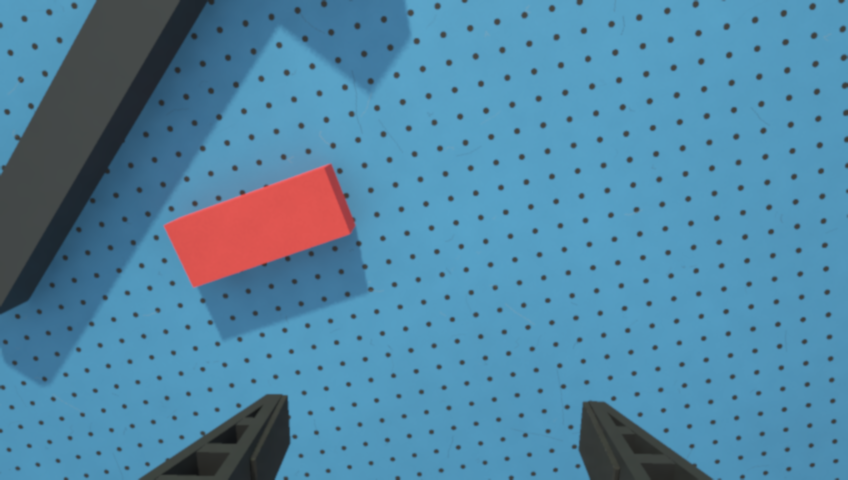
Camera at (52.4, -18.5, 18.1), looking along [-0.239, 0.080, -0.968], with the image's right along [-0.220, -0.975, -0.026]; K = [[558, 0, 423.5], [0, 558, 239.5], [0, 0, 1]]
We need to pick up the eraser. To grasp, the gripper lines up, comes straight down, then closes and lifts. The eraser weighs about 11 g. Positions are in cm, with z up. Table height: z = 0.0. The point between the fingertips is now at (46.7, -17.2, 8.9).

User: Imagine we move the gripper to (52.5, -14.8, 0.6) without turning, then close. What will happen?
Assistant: The fingers miss it, and close on air.

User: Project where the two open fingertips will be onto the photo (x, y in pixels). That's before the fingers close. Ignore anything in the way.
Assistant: (235, 120) and (409, 122)

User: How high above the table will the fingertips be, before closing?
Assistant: 0.6 cm

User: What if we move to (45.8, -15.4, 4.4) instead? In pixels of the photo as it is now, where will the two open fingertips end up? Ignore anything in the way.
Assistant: (277, 366) and (477, 370)

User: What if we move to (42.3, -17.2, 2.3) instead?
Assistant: (381, 422) and (550, 426)
